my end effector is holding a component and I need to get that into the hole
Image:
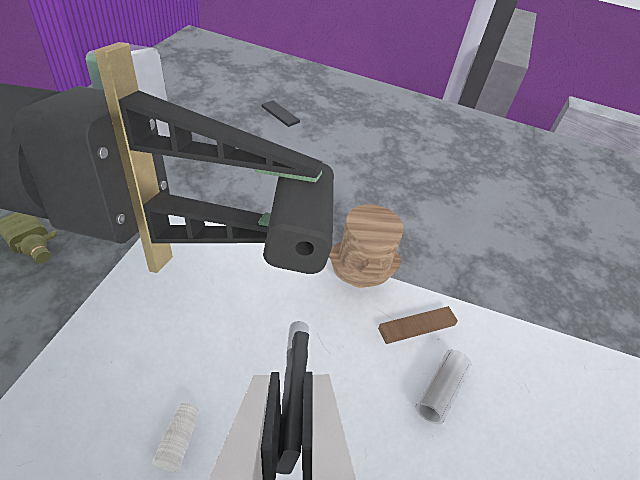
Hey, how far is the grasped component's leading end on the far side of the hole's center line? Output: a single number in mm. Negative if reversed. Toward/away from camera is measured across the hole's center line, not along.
10.4
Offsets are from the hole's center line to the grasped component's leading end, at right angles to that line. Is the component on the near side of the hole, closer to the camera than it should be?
No
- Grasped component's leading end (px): (299, 327)
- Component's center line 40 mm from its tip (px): (289, 440)
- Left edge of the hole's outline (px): (295, 247)
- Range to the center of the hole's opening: 17.4 cm
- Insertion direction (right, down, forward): [0.03, -0.63, 0.78]
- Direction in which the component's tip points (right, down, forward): [0.03, -0.63, 0.77]
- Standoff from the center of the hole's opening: 29.7 mm
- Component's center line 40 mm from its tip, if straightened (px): (289, 440)
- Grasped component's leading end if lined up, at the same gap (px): (299, 306)
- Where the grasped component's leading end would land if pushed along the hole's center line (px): (304, 268)
